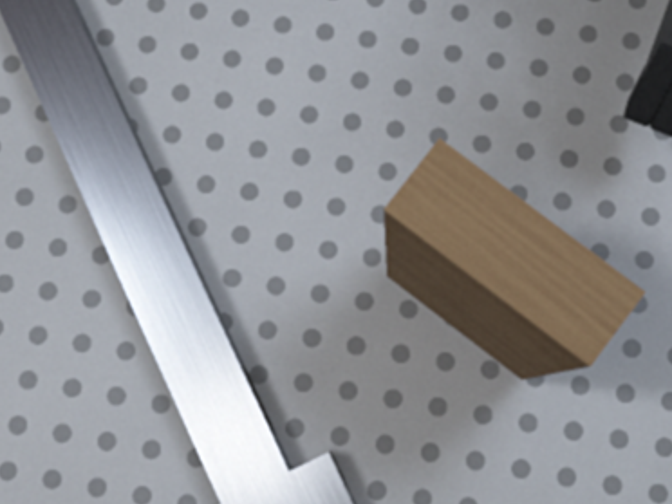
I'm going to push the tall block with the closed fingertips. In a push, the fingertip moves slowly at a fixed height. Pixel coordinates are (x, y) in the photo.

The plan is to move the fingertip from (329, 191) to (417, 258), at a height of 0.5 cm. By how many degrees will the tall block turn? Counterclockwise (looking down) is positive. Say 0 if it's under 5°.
0
